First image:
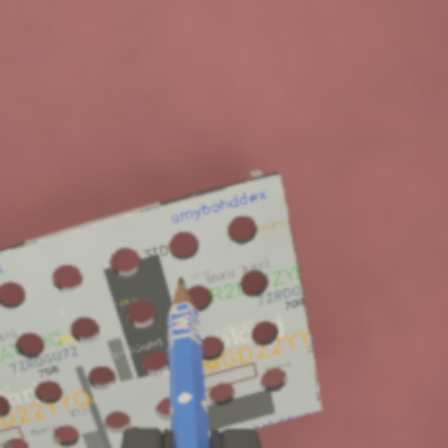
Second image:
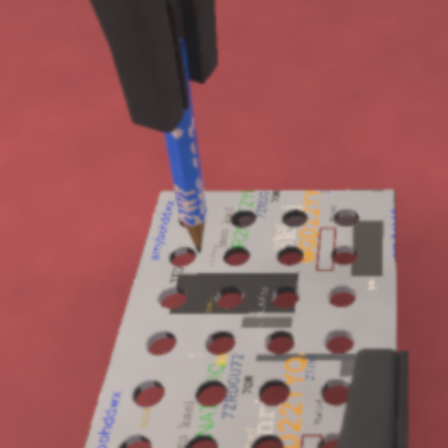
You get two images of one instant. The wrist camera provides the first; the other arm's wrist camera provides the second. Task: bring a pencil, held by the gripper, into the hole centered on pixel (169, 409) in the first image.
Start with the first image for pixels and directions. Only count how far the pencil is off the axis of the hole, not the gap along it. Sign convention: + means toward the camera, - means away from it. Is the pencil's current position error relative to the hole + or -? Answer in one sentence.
The error is +.

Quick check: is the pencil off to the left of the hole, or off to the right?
It's off to the right.

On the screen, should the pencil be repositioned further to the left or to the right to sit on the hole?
It should be repositioned further to the left.

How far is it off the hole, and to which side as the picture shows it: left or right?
12 mm to the right

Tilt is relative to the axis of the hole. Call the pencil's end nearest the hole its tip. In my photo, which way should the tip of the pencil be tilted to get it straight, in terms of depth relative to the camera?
Away from the camera

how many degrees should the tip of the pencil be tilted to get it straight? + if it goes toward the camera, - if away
-8°

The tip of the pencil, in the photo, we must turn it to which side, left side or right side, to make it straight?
left

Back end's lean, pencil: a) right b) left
b
